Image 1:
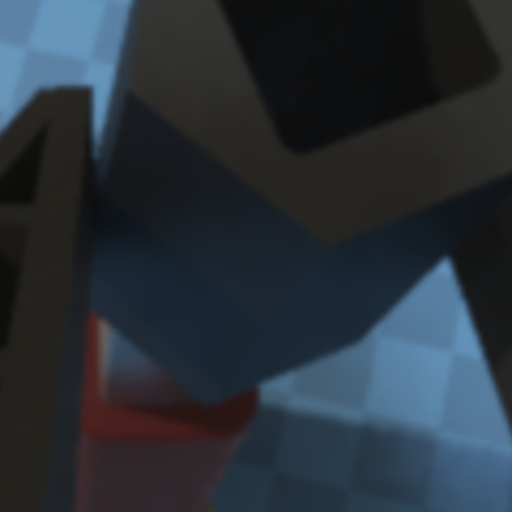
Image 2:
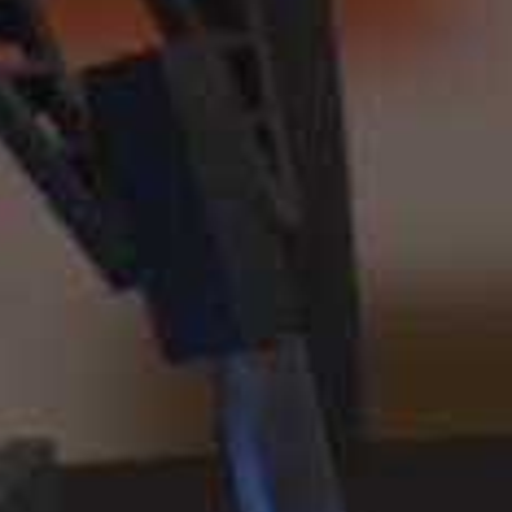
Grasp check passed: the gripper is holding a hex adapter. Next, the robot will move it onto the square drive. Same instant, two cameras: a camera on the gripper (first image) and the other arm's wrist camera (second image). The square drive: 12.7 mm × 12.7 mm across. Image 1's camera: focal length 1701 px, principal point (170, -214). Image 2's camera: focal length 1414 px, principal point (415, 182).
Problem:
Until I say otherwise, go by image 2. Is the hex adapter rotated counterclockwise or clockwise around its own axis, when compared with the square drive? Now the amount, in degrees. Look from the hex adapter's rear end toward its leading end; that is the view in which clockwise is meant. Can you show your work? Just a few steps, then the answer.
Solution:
Across its leading end, its midline runs from (176, 364) to (281, 317)
Matched to the square drive, that would run from (163, 364) to (295, 316)
So it's rolled about 21° counterclockwise
Answer: counterclockwise, 21°

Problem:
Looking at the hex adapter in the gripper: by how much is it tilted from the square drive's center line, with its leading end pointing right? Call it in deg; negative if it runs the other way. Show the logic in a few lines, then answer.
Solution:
Leading end at (231, 340)
30 mm back along its center line: (180, 168)
If it were straight, that would be at (189, 165)
The difference has a component of 9.6 px left
At about 6.15 px/mm, that's 9.6 / 6.15 = 1.6 mm
Its rear end leans asin(1.6 / 30) = 3° that way, so its leading end points right
Answer: +3

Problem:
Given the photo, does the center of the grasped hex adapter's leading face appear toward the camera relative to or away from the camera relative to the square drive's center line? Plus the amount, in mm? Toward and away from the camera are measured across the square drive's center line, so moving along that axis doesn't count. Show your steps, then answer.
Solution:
Image 2: leading end at (231, 340), square drive at (252, 345)
Image 1: leading end at (226, 238), square drive at (189, 224)
Let g be the gap along the axis, d the offset away from image 2's camera, and s the offset to the right in image 2
s ≈ -3.2 mm
In image 2 it looks 1.7 mm out along the axis: 0.98 g + 0.17 d = 1.7
In image 1 it looks -0.3 mm out along the axis: 0.27 g - 0.96 d + 0.07 s = -0.3
Solving: g = 1.6 mm, d = 0.5 mm
Answer: away, 0.5 mm
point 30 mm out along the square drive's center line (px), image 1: (218, 99)
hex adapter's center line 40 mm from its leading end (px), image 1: (315, 69)
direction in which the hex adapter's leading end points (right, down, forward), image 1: [-0.10, 0.48, 0.87]
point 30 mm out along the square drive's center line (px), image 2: (211, 171)
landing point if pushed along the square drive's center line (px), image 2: (233, 349)
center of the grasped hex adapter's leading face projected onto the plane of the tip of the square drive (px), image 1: (225, 244)
